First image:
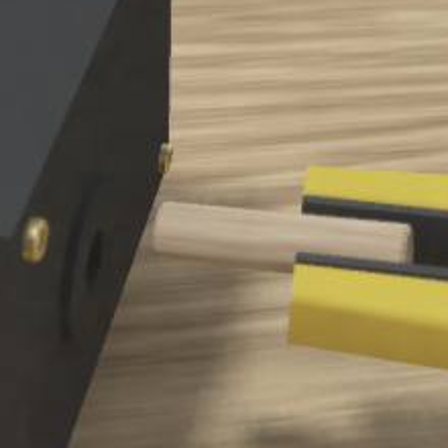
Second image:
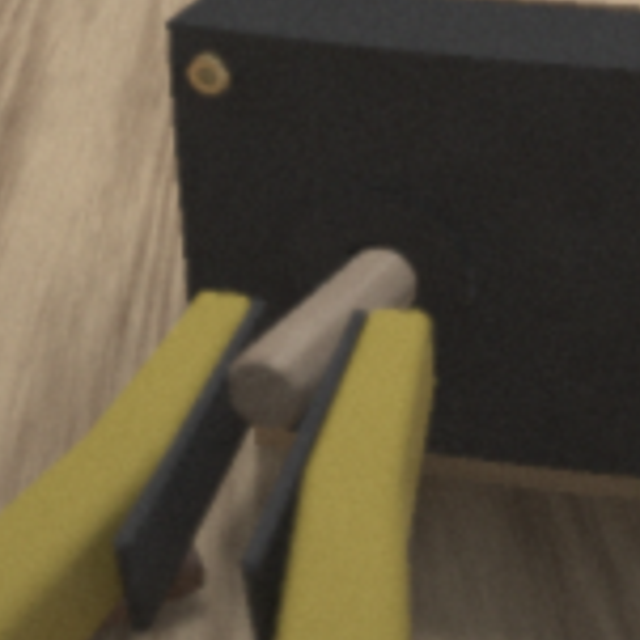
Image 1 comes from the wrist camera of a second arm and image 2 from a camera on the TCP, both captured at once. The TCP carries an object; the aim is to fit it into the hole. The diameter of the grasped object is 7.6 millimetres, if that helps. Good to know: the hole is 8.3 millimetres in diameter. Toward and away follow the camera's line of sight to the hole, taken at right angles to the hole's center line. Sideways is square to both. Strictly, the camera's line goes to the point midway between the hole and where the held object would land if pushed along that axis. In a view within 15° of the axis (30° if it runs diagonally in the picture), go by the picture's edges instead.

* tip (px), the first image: (160, 230)
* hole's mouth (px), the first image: (94, 260)
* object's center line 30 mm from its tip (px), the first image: (391, 253)
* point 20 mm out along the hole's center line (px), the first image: (246, 287)
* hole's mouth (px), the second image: (375, 274)
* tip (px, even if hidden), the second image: (384, 280)
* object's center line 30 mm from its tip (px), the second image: (271, 385)
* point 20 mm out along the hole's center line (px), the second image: (321, 364)
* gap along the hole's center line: 8 mm
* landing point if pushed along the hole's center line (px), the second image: (403, 247)
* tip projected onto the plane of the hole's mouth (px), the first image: (100, 220)
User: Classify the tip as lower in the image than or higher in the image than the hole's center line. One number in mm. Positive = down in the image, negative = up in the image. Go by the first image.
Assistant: -5
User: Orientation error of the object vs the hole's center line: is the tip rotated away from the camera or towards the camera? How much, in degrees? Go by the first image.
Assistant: away, 9.1°
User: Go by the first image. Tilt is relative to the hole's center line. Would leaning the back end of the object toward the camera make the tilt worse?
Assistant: Yes
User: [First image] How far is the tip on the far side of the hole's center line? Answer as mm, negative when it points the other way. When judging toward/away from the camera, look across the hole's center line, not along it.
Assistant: -1
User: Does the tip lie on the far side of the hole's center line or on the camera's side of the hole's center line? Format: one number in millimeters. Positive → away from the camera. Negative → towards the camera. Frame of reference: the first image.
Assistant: -1
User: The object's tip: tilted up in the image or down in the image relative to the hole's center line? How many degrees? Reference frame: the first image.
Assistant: down, 3.7°
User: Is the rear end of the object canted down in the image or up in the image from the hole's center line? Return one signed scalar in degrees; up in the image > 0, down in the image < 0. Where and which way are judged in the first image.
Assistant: 3.7
